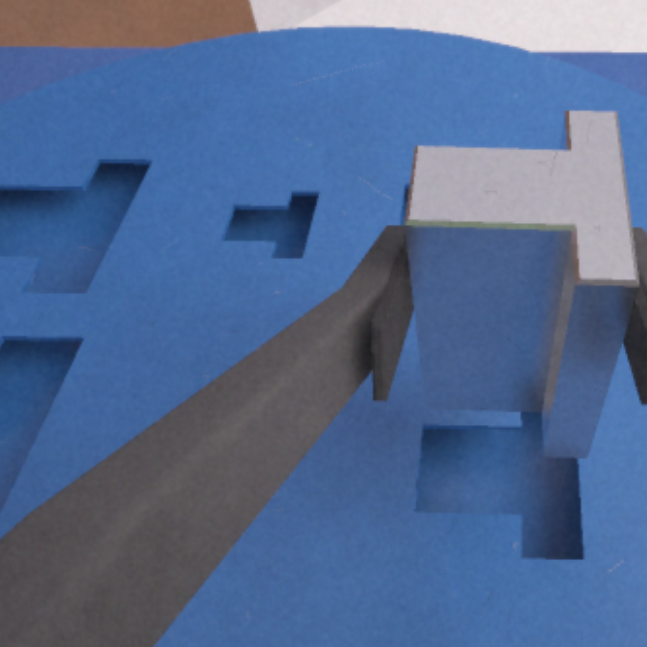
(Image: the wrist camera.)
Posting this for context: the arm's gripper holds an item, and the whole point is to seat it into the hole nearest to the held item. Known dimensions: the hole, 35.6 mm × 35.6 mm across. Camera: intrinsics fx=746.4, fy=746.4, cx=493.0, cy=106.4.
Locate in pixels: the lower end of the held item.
(505, 376)
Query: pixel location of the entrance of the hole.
(498, 468)
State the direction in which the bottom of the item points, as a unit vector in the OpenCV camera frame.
[-0.02, 0.70, 0.72]
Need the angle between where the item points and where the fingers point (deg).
54.6
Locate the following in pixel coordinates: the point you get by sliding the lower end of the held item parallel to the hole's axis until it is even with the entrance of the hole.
(504, 438)
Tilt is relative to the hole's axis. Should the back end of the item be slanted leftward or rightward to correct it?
It should be slanted leftward.
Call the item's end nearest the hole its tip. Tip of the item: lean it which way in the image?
Right
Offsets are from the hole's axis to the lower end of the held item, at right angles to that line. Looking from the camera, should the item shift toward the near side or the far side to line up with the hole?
Near side
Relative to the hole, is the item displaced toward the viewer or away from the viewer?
Away from the viewer
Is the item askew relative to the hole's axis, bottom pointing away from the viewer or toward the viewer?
away
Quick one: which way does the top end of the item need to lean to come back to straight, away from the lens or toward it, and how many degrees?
Away from the lens, 3.9°
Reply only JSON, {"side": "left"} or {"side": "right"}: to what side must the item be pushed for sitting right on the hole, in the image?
{"side": "left"}
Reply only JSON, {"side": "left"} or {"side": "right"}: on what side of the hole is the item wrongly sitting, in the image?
{"side": "right"}
